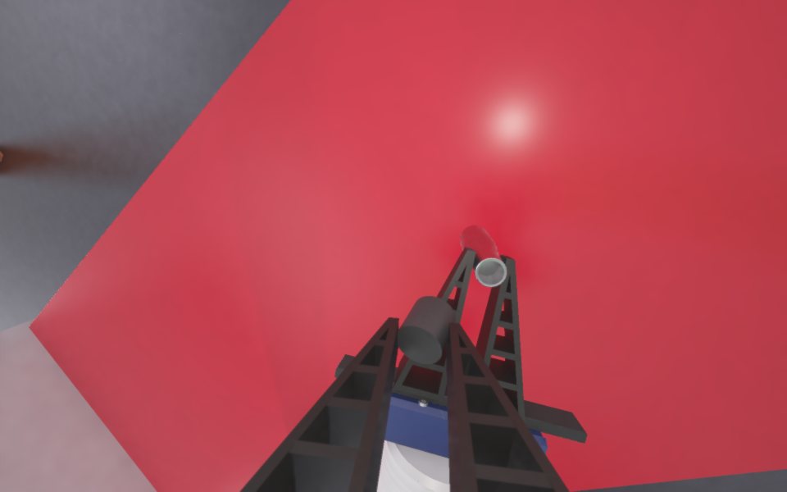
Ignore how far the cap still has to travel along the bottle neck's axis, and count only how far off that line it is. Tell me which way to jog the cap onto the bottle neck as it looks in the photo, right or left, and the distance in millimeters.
Right, 30 millimeters
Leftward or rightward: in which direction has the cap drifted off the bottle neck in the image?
Leftward
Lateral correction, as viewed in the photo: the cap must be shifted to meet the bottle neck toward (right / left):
Right
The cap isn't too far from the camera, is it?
Yes, it is.
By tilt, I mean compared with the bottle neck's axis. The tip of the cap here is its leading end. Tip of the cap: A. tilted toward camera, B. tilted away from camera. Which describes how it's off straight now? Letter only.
A
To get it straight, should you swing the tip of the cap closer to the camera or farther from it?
farther
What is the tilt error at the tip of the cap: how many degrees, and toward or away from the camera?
9° toward the camera
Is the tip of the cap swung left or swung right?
It's swung right.
